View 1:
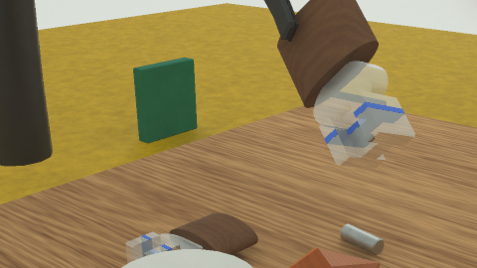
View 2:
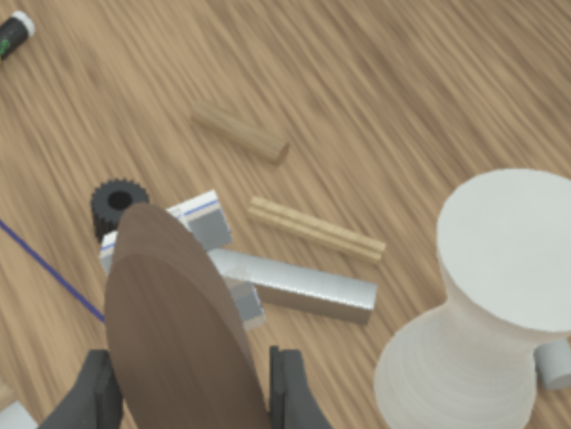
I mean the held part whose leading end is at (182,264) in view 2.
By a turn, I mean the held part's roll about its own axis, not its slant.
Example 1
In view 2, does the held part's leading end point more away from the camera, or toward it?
Away
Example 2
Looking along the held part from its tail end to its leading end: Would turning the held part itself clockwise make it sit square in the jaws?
Yes
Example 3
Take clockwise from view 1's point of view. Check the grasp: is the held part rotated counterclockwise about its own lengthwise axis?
No
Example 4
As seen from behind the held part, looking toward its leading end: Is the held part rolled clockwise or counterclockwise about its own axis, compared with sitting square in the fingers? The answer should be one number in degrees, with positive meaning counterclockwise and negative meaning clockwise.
22
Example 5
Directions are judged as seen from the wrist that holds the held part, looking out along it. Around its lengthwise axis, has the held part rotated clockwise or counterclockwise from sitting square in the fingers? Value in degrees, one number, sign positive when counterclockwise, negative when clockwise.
22
